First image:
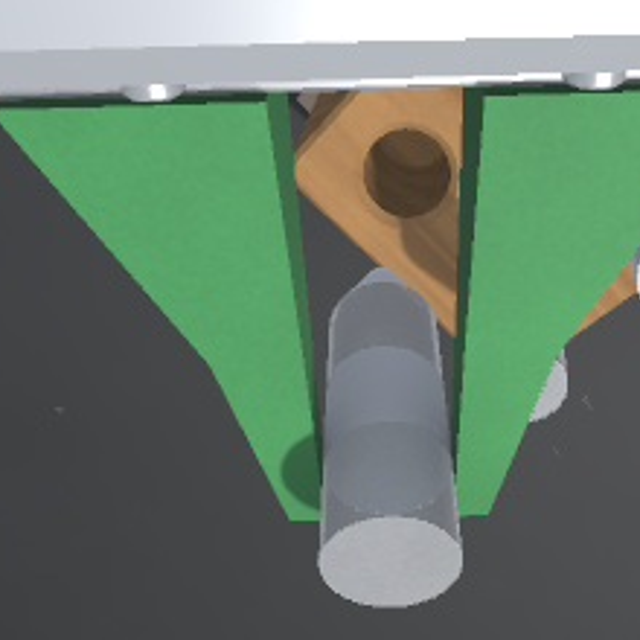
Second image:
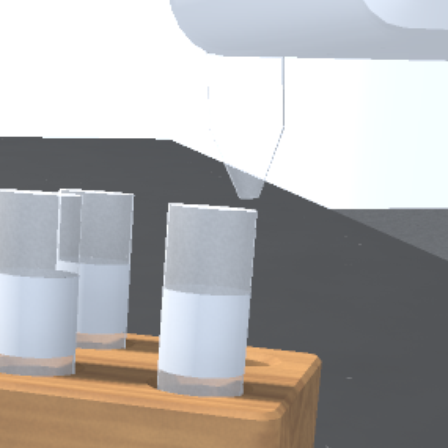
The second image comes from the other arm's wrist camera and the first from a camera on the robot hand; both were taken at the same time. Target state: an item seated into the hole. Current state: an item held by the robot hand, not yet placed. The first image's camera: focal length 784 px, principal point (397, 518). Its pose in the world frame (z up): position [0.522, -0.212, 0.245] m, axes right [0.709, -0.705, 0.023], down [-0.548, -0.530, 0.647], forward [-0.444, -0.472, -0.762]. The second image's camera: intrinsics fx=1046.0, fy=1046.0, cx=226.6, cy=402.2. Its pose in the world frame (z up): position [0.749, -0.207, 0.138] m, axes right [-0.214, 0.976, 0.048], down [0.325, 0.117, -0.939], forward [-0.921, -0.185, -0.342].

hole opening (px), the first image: (406, 178)
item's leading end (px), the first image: (381, 278)
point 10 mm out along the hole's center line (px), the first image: (403, 196)
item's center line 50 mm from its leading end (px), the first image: (387, 448)
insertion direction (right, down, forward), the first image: [0.07, -0.71, 0.70]
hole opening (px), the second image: (235, 357)
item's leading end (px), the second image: (248, 198)
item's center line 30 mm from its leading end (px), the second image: (245, 78)
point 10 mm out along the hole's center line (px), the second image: (238, 320)
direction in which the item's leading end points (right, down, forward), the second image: [0.03, 0.97, 0.24]
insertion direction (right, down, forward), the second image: [-0.08, 0.97, 0.22]
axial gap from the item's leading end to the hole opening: 42.0 mm
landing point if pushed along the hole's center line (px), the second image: (236, 355)
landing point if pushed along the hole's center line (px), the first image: (396, 189)

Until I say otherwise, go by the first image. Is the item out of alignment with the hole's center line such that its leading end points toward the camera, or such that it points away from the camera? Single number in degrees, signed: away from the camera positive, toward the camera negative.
-1

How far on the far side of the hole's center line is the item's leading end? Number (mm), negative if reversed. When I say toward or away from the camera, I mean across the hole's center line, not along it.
3.0

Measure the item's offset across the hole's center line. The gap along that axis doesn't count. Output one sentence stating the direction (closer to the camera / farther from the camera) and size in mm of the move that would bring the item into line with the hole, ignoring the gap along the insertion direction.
Move it 3.0 mm closer to the camera.

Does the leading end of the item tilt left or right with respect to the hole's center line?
left

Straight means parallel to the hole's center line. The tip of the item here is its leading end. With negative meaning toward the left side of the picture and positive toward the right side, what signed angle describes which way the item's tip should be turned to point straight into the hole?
+6°

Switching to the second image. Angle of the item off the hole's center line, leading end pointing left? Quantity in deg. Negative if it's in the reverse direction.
-6

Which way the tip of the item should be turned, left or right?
It should be turned to the left.
